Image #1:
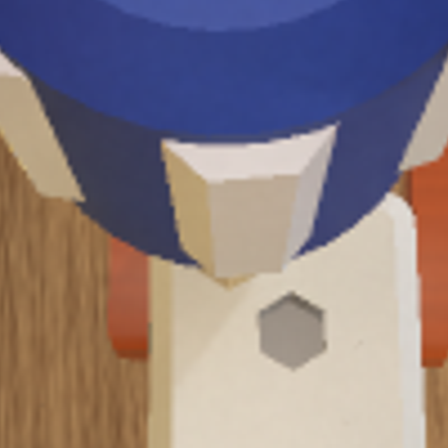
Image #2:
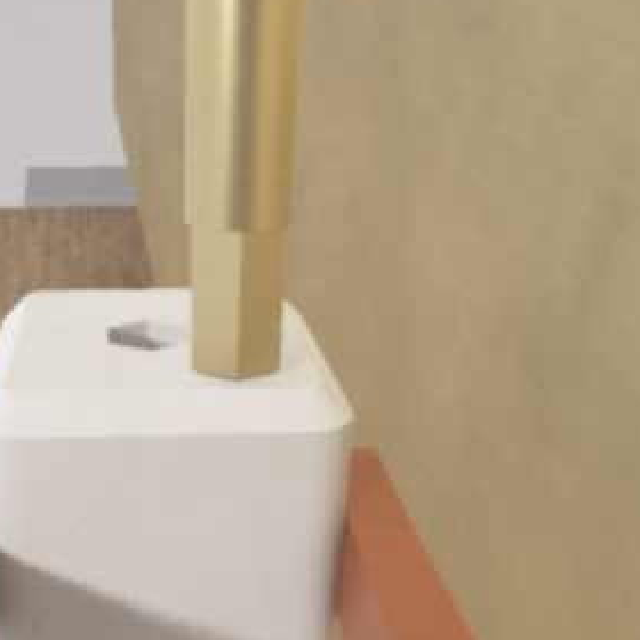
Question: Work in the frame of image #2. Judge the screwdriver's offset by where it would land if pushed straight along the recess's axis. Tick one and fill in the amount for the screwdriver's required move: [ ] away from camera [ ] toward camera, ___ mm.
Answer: Away from camera, 6.7 mm
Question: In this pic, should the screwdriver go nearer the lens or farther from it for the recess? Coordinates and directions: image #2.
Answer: Farther
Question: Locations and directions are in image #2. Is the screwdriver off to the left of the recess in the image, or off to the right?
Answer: It's off to the right.
